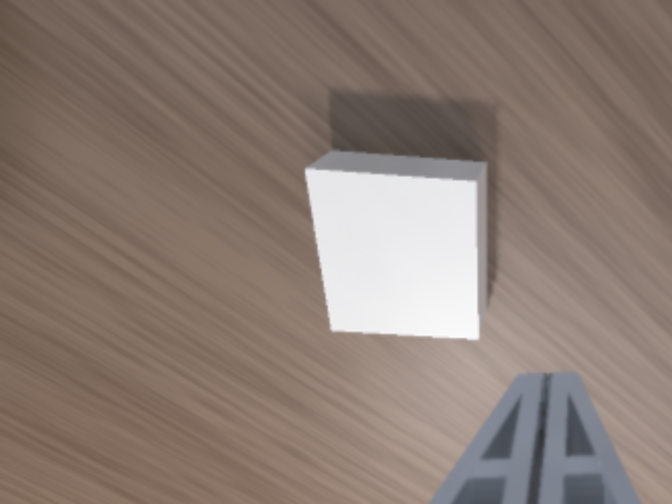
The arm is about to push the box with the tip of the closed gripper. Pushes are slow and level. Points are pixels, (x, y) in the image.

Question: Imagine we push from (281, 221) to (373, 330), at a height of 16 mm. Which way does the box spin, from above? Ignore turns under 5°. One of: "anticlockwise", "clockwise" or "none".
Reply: anticlockwise
